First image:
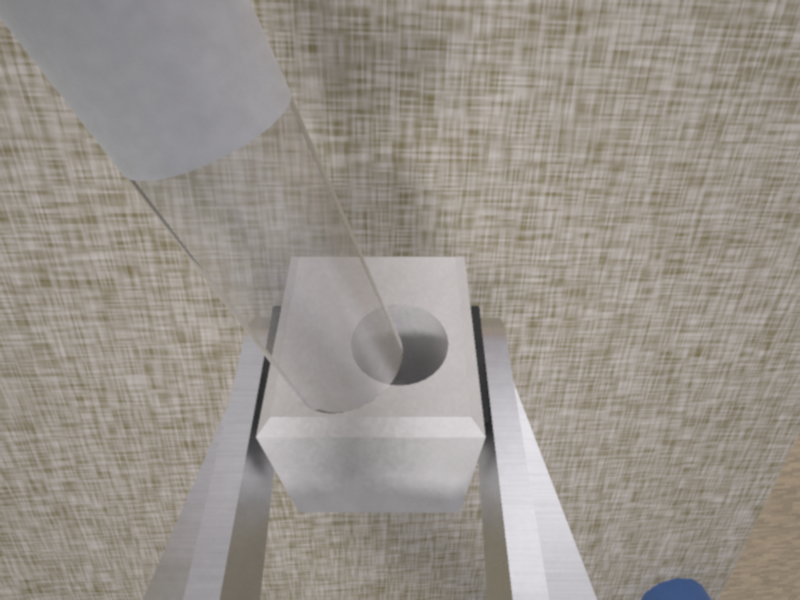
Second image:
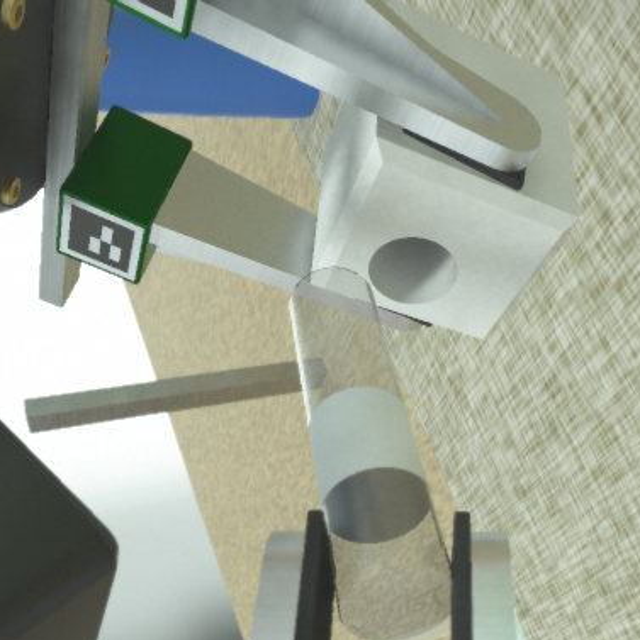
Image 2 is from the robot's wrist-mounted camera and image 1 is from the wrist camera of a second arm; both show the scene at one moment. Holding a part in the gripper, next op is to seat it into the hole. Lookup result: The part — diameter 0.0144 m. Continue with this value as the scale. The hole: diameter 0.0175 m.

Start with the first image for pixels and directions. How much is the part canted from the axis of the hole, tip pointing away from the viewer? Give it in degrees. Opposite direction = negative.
-8
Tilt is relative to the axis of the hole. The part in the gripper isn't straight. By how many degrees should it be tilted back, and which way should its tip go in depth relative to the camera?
8°, tip away from the camera
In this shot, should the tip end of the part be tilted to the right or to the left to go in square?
It should be tilted to the left.
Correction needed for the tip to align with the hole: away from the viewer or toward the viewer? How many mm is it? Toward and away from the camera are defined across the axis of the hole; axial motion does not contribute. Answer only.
Away, 16.7 mm
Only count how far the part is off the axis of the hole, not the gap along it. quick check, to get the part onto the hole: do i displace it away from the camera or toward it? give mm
away from the camera, 16.7 mm
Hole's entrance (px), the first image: (399, 342)
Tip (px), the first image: (349, 366)
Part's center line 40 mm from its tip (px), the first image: (144, 24)
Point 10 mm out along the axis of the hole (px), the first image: (399, 308)
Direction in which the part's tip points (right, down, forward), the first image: [0.28, 0.68, 0.68]
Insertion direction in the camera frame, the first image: [0.00, 0.63, 0.78]
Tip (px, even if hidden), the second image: (331, 301)
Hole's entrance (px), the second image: (413, 272)
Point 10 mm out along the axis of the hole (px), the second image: (412, 310)
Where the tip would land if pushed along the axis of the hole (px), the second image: (339, 219)
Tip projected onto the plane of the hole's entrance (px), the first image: (360, 433)
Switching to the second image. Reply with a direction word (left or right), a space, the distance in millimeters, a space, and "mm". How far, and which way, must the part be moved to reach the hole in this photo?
right 14.4 mm
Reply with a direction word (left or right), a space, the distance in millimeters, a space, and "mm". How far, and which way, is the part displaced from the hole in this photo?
left 14.4 mm
